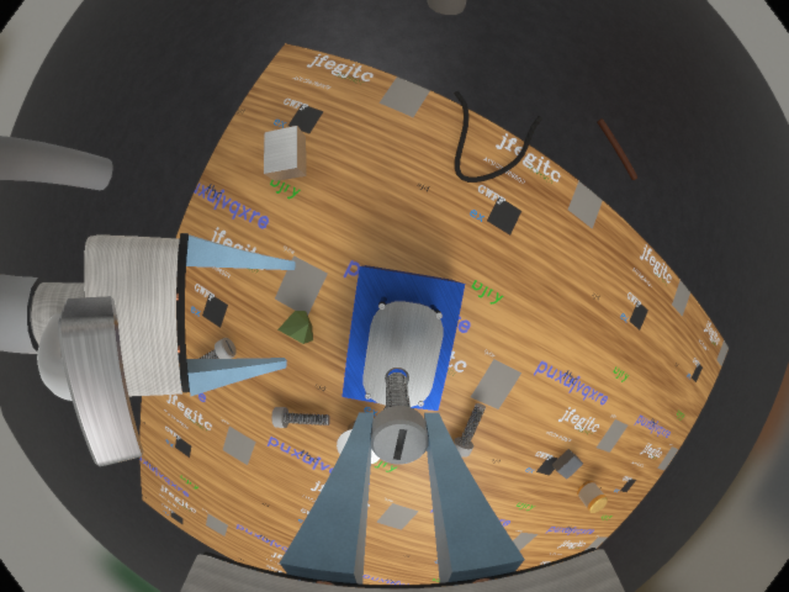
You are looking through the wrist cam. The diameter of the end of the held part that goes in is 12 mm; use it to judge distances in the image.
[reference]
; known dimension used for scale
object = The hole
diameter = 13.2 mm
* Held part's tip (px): (396, 381)
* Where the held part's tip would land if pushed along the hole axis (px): (396, 360)
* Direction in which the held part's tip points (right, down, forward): [-0.01, -0.15, 0.99]
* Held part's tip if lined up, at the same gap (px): (397, 401)
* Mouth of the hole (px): (397, 378)
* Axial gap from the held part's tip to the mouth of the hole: 35.7 mm

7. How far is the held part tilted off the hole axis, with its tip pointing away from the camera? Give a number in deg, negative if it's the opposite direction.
-2
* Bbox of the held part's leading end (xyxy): [386, 372, 406, 389]

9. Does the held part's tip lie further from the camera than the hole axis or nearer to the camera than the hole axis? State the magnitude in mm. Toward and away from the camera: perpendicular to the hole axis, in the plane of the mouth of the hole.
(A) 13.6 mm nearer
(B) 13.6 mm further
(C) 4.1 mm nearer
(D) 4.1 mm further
A

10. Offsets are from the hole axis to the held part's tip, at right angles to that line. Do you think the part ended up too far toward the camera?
Yes
